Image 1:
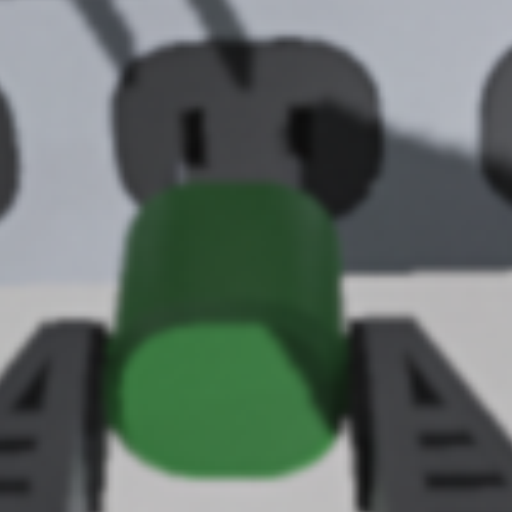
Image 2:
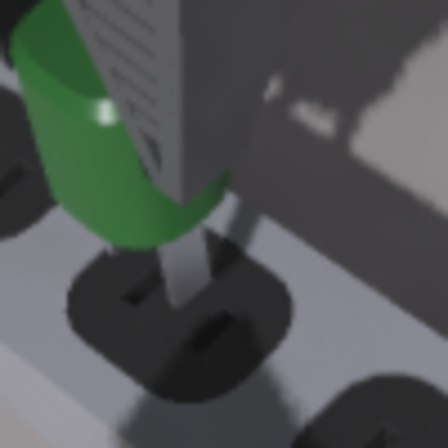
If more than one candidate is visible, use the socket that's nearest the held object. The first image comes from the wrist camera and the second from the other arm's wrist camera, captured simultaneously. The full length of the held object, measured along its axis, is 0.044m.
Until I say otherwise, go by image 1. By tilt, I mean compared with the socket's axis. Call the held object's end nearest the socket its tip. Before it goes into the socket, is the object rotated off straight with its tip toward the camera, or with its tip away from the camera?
It's rotated with its tip away from the camera.

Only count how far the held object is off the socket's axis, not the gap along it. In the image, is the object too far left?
Yes

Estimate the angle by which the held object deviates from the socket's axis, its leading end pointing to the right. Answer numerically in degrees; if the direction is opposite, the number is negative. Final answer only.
-1.2

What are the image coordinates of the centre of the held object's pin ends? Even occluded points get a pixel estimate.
(234, 179)

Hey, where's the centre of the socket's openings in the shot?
(246, 136)

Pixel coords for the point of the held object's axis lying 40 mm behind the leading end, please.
(227, 376)

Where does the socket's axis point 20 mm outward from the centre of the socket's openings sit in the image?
(240, 228)

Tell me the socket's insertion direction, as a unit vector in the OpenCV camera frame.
[0.05, -0.52, 0.85]

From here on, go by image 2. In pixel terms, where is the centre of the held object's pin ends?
(159, 267)

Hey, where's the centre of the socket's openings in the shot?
(179, 305)

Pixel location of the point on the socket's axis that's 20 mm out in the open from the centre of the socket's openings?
(151, 221)

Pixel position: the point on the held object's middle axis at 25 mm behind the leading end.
(132, 147)

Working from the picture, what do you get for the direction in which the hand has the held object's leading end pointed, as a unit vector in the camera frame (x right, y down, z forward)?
[0.01, 0.54, 0.84]

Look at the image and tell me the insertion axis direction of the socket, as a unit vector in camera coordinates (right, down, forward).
[0.06, 0.52, 0.85]

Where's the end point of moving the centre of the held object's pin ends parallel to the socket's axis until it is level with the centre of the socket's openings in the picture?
(171, 303)

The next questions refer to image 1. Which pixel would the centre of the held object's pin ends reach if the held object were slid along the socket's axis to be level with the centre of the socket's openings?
(237, 140)

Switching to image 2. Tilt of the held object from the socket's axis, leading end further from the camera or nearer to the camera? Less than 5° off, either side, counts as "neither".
neither
